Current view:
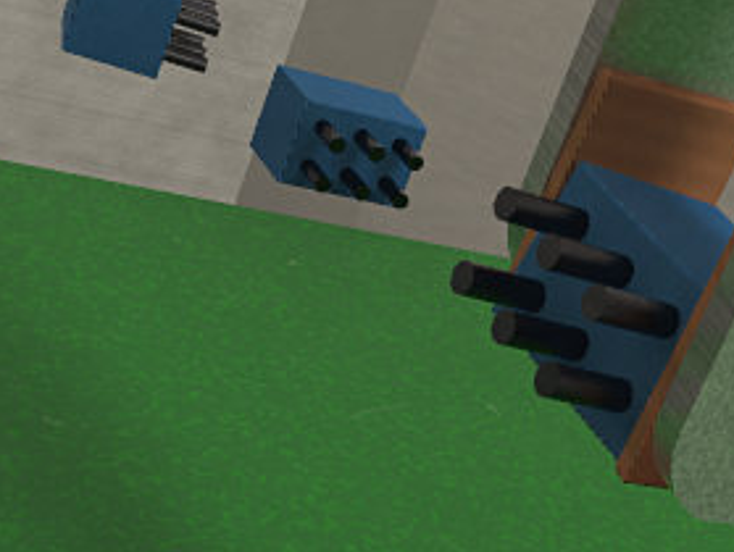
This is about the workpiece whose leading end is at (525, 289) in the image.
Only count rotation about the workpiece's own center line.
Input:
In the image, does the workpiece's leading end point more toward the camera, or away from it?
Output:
toward
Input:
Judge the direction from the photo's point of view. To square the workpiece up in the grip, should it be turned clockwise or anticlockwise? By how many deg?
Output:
0°
